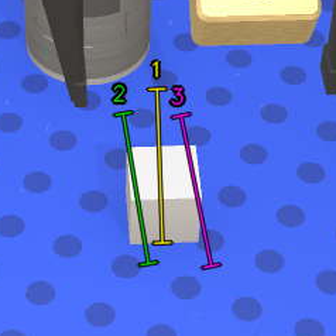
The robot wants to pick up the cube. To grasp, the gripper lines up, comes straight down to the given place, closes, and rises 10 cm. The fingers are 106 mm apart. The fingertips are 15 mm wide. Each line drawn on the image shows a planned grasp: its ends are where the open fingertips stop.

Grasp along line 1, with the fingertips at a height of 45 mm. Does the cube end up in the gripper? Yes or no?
No
